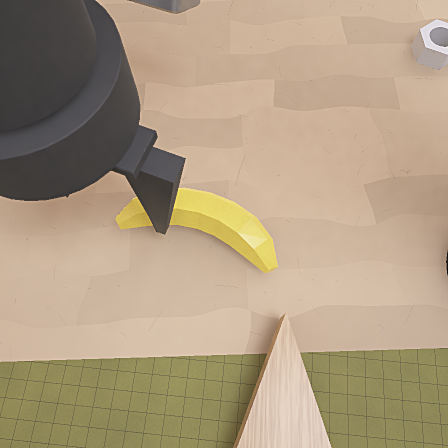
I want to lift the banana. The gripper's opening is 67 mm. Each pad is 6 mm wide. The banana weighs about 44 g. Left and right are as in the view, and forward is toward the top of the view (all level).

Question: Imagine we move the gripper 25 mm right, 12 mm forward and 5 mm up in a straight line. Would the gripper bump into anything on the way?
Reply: Yes.
